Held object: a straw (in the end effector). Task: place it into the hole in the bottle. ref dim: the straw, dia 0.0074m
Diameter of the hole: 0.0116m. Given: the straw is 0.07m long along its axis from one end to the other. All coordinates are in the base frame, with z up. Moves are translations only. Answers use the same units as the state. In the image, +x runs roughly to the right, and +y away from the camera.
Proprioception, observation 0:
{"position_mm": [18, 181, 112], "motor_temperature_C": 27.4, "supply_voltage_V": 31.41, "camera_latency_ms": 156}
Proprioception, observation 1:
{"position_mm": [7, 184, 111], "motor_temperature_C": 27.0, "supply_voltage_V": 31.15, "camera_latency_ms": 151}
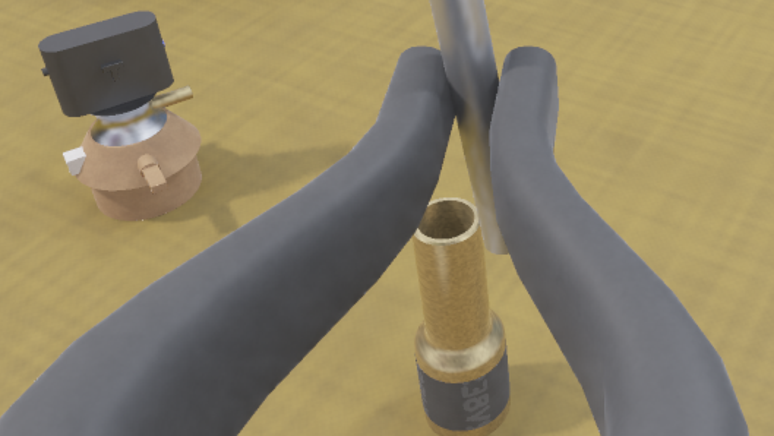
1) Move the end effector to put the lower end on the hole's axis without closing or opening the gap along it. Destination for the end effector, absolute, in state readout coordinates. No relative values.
[-6, 216, 111]
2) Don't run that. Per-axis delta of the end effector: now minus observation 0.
[-11, 3, -1]
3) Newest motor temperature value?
27.0 C
